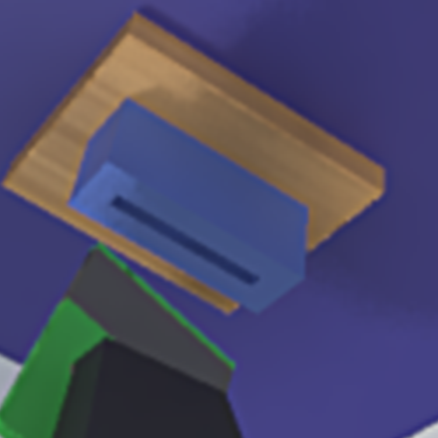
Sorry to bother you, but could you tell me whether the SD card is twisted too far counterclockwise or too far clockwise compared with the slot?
Clockwise

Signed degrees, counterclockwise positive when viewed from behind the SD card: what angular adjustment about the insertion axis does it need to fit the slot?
+5

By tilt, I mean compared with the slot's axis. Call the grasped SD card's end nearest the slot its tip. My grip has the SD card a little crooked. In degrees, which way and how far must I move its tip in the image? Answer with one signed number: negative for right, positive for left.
8°

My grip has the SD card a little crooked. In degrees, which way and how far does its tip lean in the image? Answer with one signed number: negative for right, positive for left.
-8°

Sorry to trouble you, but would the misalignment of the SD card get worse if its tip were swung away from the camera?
Yes

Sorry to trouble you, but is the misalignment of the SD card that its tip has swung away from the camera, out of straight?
Yes

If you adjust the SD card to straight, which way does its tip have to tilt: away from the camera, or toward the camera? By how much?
Toward the camera, 12 degrees

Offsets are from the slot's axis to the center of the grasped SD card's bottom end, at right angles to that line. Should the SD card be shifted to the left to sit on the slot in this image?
No

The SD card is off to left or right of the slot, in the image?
Left

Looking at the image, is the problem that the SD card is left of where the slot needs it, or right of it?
It's left of it.
